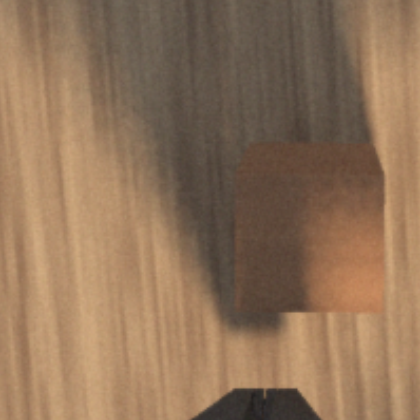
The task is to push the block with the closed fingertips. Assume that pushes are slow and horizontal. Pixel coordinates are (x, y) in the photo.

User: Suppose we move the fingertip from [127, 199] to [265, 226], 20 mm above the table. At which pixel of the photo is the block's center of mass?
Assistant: [310, 220]

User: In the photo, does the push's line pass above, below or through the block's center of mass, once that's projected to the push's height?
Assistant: Through it

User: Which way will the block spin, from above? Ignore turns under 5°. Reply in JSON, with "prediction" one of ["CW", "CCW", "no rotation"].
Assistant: {"prediction": "no rotation"}
